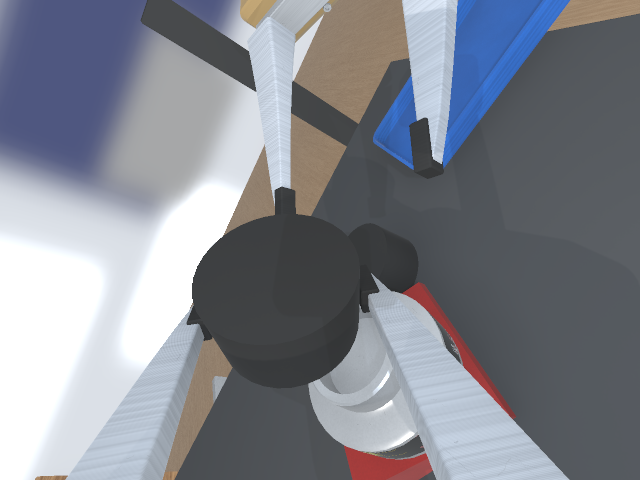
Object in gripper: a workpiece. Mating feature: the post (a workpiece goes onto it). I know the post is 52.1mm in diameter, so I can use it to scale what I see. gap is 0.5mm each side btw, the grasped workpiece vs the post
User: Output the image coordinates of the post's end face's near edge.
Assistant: (387, 371)
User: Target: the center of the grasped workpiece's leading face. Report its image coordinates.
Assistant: (289, 316)
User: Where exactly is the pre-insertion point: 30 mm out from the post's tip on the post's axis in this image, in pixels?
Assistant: (310, 324)
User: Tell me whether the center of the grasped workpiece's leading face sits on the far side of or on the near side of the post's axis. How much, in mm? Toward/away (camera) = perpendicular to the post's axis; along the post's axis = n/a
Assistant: near side, 1.8 mm
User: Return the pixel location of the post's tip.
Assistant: (348, 347)
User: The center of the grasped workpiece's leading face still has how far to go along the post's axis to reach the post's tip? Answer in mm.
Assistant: 44.1 mm
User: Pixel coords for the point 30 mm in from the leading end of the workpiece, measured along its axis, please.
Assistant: (276, 269)
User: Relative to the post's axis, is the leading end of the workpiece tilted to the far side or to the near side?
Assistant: far side
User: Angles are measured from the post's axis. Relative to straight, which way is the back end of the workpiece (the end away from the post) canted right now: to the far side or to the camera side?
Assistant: Camera side
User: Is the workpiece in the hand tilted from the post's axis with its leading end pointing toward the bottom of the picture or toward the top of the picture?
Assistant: down
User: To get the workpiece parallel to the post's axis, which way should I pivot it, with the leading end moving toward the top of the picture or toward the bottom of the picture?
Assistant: up
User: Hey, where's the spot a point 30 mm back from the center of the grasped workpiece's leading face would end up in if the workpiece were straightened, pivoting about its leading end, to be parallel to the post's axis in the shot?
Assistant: (233, 282)
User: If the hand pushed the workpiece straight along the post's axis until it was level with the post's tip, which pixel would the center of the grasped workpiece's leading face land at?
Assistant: (348, 352)
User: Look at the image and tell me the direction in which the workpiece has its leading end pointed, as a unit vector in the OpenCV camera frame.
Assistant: [0.08, 0.72, 0.69]
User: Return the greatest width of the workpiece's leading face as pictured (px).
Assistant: 141 px
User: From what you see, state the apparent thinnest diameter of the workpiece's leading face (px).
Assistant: 119 px
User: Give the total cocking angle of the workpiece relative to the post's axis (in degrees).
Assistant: 33°
